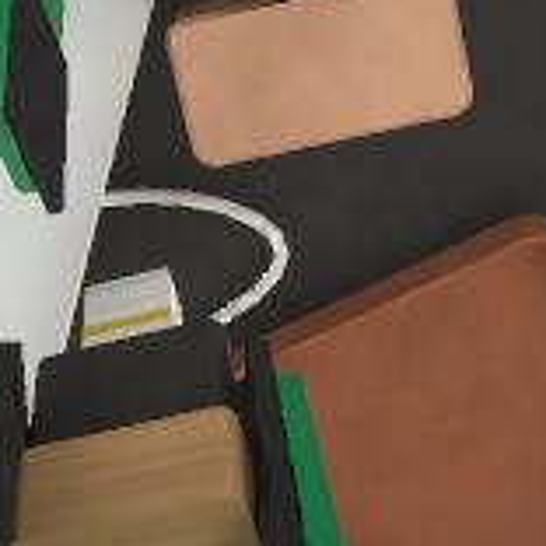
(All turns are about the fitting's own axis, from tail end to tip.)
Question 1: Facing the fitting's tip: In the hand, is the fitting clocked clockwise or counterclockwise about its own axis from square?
clockwise
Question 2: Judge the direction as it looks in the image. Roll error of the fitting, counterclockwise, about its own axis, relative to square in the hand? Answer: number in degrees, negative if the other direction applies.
+15
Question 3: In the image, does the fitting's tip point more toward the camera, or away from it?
away
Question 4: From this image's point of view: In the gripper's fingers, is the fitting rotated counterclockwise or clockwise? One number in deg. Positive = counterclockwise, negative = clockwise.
+15
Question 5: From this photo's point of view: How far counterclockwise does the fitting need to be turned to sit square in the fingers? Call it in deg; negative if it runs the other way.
-15
